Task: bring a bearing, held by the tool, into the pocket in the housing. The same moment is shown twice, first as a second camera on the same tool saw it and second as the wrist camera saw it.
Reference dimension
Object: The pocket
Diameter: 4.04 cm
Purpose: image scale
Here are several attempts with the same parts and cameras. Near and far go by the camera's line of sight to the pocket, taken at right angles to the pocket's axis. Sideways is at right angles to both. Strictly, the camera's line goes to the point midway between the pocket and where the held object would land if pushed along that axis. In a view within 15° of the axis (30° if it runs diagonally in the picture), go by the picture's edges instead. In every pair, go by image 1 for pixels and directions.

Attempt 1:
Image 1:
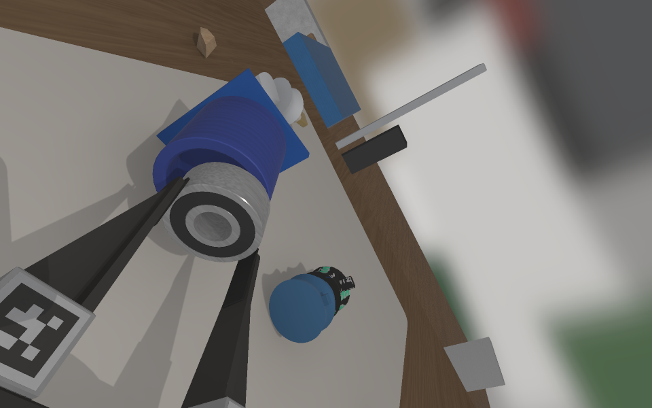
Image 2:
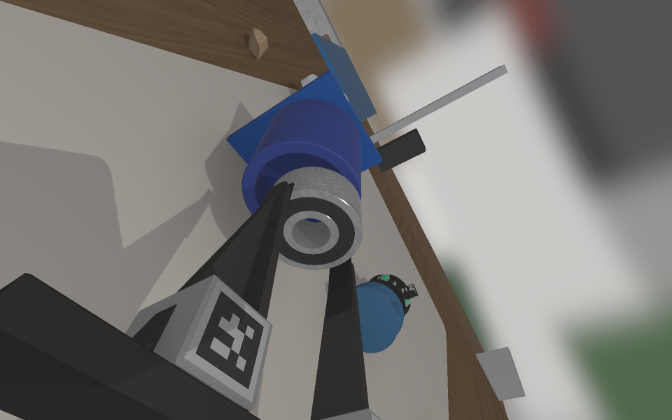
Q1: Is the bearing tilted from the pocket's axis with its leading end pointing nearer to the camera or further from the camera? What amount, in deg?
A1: 2 degrees further

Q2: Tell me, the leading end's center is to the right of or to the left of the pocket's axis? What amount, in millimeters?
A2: 7 mm right

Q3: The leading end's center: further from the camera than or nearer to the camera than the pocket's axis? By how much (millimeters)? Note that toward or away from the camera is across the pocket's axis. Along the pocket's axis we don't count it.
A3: 0 mm
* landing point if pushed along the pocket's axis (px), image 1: x=226, y=199

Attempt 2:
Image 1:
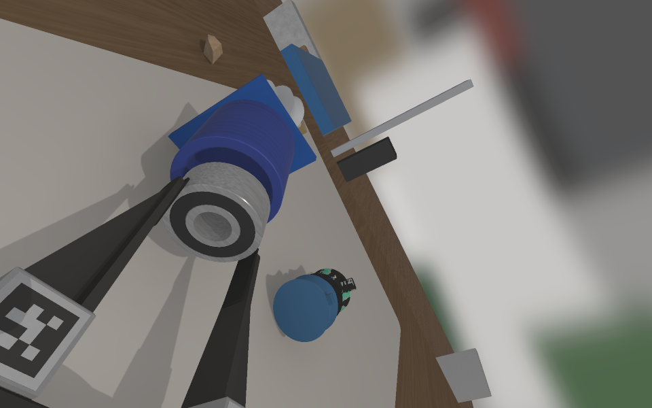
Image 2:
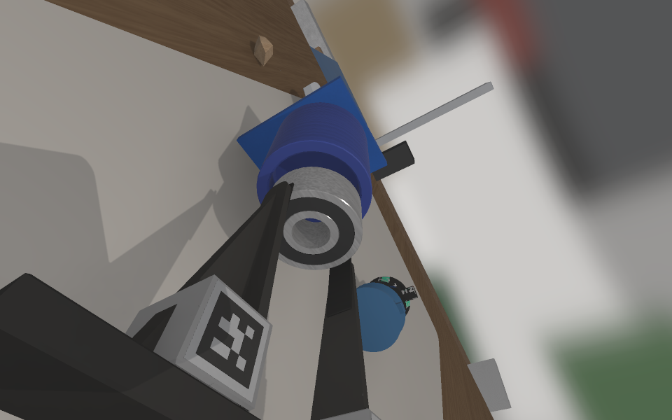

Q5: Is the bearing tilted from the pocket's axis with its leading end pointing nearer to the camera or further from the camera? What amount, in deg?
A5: 0 degrees

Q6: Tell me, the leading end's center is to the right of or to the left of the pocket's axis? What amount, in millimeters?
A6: 2 mm right

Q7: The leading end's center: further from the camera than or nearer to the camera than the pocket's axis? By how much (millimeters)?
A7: 2 mm further
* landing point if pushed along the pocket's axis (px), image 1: x=229, y=193
